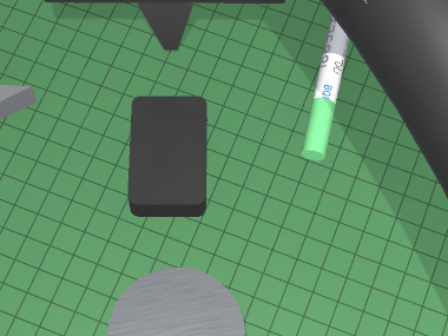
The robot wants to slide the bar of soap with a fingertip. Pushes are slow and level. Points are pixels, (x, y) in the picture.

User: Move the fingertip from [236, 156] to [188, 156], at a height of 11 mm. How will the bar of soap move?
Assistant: It slides along with almost no turn.

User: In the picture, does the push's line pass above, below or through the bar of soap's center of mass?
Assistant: Through it

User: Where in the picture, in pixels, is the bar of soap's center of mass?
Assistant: [168, 155]

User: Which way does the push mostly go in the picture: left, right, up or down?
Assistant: left
